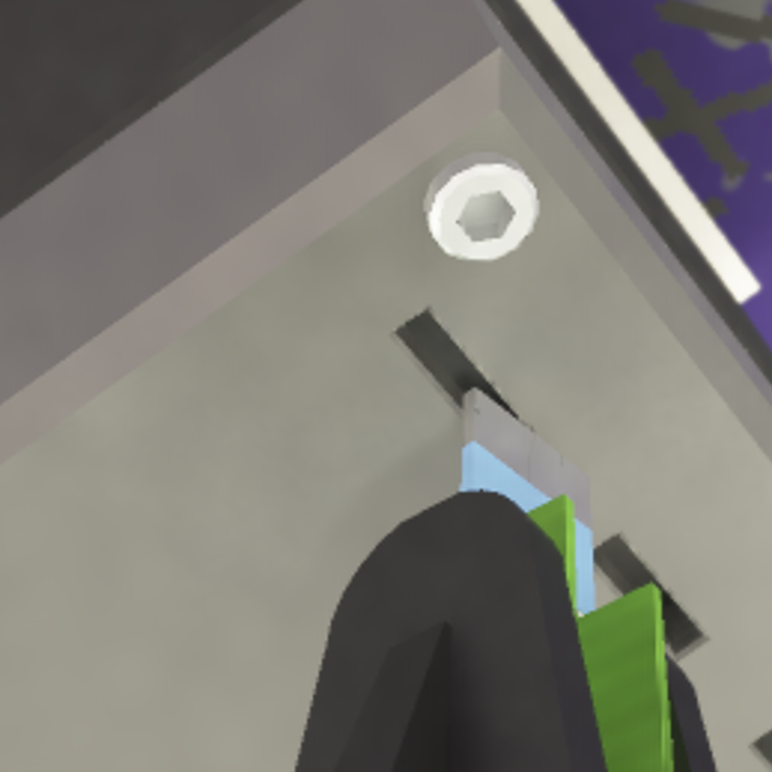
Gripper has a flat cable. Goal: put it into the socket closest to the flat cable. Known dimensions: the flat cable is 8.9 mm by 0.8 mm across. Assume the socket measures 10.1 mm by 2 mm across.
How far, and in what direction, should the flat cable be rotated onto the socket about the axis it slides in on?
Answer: 11 degrees clockwise

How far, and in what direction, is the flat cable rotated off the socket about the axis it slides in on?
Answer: 11 degrees counterclockwise

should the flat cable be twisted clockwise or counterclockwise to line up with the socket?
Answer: clockwise

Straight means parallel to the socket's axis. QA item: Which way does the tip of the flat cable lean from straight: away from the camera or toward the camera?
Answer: The tip leans 3° toward the camera.

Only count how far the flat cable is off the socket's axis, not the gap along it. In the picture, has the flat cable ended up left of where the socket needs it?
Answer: No

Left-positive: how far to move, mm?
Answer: 2.0 mm

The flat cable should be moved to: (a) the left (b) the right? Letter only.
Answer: a

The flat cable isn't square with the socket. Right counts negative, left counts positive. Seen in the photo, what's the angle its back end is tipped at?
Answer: 17°

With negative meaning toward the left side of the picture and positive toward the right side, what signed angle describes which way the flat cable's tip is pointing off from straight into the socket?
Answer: +17°

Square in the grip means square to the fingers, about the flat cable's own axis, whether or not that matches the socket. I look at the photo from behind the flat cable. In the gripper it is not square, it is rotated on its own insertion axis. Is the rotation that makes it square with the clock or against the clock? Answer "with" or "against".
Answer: with

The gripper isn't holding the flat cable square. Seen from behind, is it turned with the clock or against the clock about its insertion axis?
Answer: It's turned against the clock.

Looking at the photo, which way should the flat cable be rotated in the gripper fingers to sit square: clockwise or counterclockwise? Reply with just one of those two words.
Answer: clockwise

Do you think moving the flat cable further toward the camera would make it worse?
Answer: No
